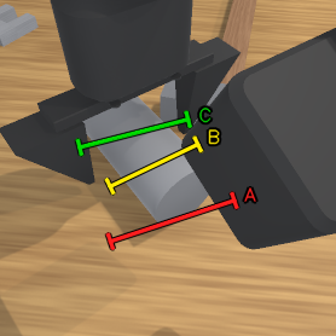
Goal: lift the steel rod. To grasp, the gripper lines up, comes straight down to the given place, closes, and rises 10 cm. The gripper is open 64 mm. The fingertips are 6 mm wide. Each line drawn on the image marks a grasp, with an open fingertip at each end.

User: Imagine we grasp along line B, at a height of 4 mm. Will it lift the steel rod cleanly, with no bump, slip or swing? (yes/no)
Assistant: yes
